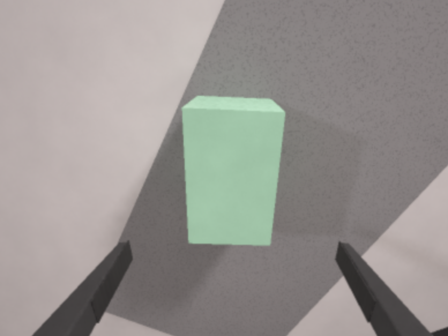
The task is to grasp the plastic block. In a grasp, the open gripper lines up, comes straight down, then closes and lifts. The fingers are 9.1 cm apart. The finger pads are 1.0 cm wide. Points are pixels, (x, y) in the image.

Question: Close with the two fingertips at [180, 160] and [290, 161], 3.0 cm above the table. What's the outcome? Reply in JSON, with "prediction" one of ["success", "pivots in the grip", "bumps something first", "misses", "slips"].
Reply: {"prediction": "success"}
